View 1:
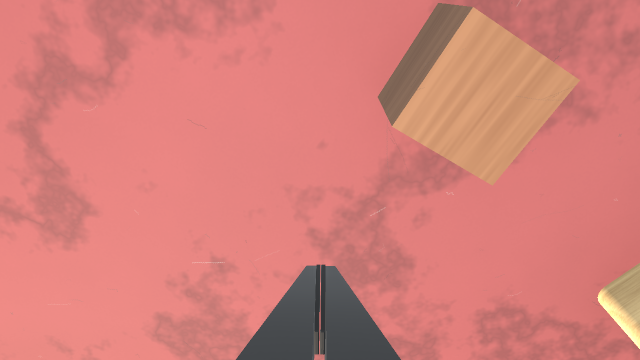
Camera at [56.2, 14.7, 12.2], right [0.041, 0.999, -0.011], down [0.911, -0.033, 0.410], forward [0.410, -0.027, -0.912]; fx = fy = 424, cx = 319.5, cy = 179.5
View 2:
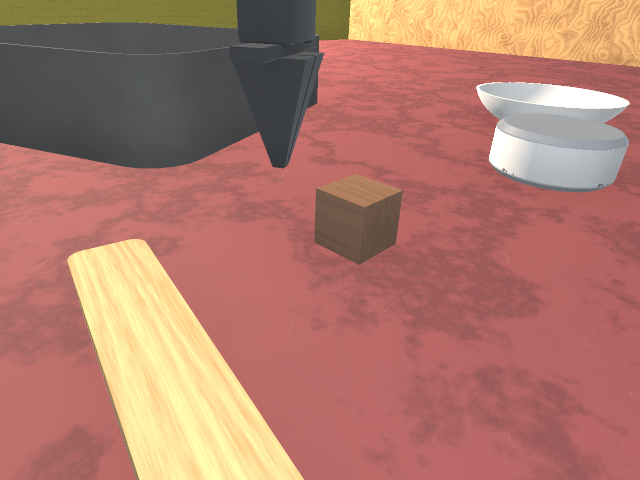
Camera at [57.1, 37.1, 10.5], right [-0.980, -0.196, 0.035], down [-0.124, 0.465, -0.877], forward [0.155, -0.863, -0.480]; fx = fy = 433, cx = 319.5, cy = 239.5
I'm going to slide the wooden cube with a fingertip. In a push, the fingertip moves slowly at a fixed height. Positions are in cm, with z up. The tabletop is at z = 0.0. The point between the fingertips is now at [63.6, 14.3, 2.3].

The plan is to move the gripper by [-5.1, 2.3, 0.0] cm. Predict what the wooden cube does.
It slides, and turns clockwise by about 30° (seen from above).

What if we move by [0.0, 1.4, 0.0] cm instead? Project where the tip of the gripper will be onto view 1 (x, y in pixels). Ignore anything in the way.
[370, 273]
